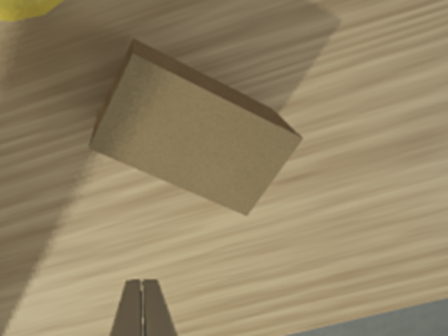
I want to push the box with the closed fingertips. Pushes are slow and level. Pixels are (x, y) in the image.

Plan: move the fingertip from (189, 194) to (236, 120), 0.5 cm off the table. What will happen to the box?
It slides, and turns counterclockwise by about 45° (seen from above).

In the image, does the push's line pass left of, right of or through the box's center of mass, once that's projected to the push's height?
Right of it

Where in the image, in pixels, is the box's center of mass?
(189, 126)
